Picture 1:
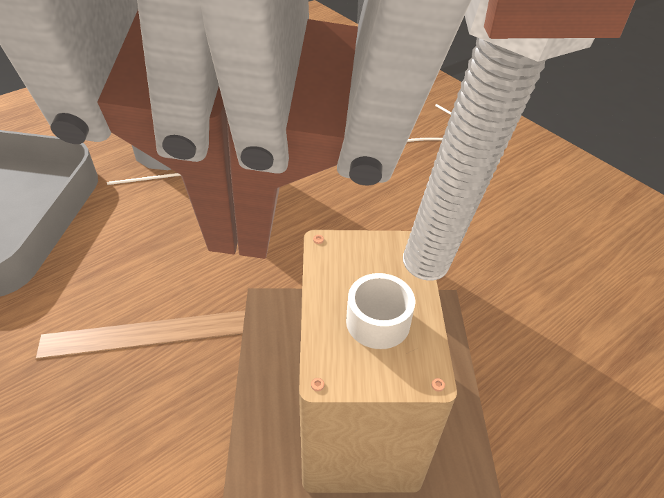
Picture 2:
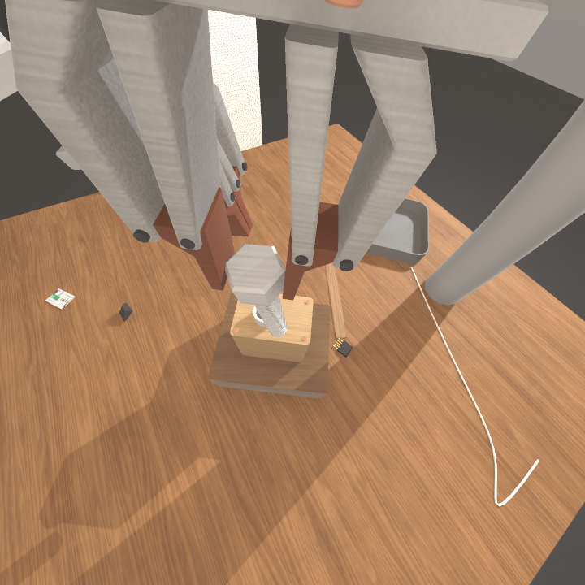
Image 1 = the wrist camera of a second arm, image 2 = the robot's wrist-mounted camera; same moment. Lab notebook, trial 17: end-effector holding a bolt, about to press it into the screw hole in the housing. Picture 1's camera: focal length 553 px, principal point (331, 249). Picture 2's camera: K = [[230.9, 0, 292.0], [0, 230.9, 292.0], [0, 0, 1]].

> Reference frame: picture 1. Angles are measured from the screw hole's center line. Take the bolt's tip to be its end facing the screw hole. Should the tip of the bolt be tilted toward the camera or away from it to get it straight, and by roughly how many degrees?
Toward the camera, 5°
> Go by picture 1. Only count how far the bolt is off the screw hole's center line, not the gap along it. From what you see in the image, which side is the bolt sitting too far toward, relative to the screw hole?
The right
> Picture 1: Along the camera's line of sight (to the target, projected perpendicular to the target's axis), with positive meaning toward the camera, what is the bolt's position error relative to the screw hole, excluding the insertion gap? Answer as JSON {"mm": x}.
{"mm": -16.7}
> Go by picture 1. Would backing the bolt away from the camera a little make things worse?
Yes
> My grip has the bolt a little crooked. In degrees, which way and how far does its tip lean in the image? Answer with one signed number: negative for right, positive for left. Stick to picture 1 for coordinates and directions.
6°
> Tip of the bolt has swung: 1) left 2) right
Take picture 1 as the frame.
1
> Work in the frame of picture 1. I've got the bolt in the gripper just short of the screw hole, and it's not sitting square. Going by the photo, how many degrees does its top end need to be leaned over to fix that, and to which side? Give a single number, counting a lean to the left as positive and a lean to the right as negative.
6°
